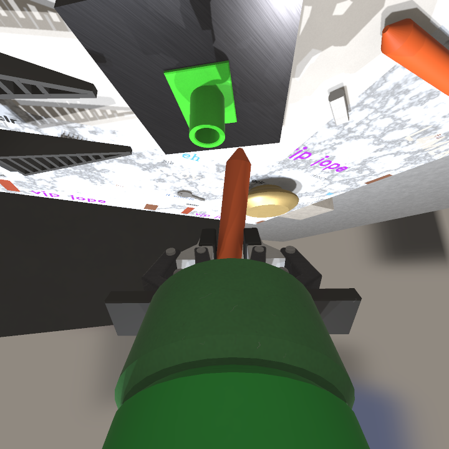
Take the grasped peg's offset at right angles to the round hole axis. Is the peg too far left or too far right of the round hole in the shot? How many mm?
Right, 20.5 mm

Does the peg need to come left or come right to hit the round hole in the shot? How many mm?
Left, 20.5 mm

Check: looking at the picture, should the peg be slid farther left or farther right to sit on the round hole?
Farther left

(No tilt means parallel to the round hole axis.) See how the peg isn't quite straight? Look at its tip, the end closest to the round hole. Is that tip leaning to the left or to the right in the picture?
Right

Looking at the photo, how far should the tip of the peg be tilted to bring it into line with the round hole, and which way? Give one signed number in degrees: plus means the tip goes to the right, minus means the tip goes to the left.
-7°

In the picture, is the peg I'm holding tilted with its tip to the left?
No

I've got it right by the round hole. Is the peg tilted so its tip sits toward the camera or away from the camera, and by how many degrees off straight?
Tip toward the camera, 13°
